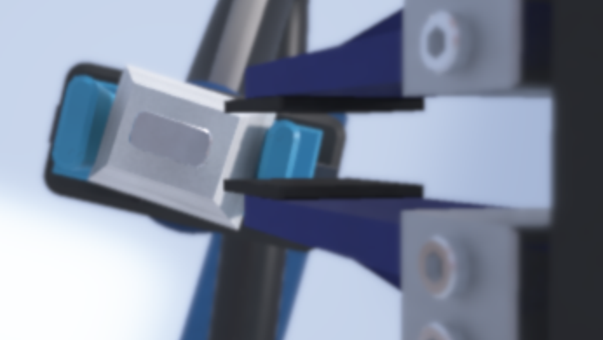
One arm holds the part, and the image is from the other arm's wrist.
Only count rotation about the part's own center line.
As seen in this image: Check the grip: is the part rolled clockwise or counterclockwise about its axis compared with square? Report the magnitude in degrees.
Clockwise, 5°
